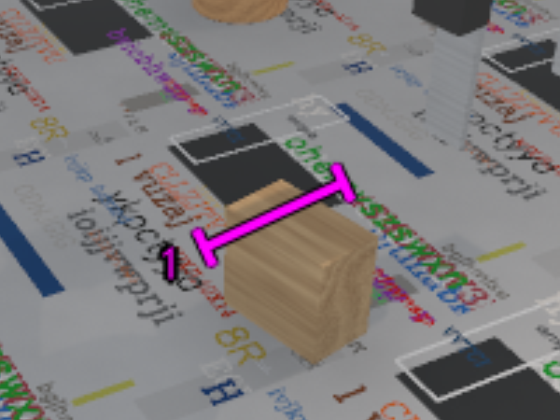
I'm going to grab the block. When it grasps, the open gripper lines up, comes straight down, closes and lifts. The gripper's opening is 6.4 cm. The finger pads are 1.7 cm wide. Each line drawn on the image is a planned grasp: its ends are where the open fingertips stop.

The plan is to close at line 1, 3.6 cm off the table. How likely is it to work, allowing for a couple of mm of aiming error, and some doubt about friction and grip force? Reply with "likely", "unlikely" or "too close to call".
likely
